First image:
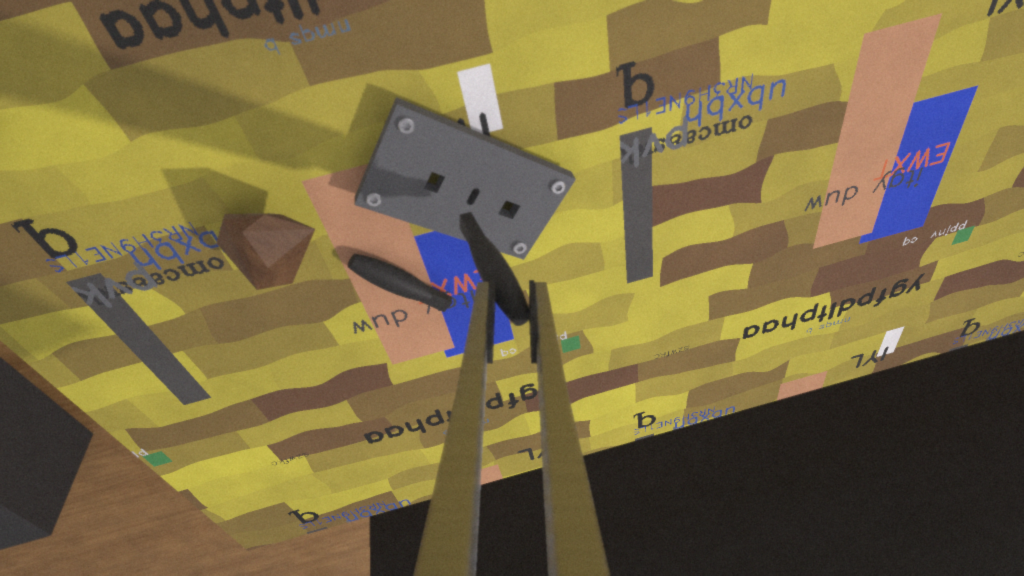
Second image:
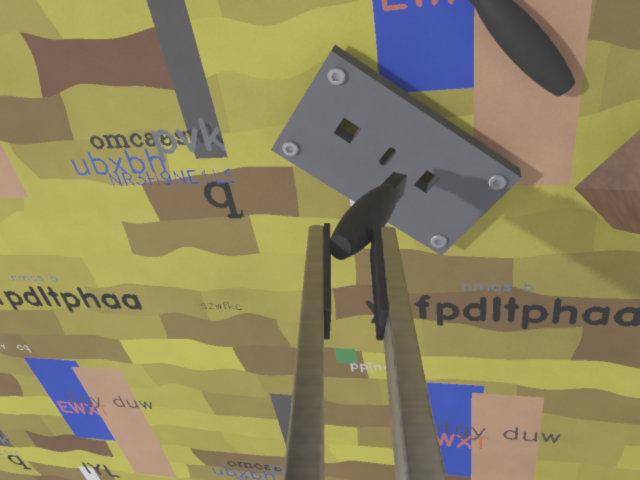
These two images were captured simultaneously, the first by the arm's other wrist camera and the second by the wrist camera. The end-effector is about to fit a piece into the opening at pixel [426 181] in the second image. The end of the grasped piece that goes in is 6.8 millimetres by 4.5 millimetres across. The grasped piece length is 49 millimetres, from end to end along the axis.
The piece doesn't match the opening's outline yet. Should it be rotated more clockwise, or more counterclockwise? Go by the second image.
It should be rotated more clockwise.
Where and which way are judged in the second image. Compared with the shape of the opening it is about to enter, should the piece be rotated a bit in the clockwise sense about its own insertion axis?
Yes
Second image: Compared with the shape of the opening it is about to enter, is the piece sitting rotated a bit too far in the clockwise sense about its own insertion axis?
No
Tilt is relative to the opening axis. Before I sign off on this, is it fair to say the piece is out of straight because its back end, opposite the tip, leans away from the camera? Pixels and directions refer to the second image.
No
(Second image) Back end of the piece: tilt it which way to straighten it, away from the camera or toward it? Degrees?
Away from the camera, 10°
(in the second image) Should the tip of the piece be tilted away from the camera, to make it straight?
No
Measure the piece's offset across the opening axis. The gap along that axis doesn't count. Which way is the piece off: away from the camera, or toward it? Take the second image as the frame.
toward
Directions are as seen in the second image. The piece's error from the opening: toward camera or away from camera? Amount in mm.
Toward camera, 7.7 mm.
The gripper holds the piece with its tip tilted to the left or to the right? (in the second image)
The tip is tilted to the right.
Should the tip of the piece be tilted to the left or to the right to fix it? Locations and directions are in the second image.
The tip should be tilted to the left.
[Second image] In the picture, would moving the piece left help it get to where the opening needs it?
No
